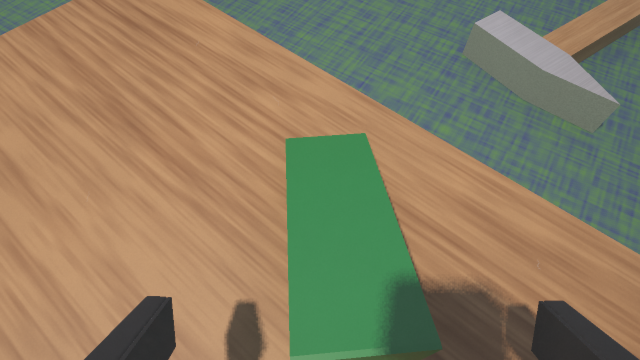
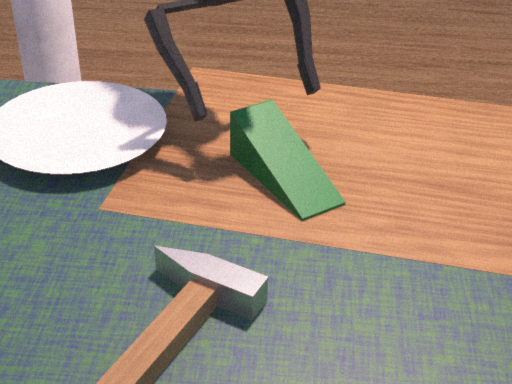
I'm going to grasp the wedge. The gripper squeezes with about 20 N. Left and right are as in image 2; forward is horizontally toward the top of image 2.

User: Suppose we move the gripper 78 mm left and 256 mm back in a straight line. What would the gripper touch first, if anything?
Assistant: Nothing
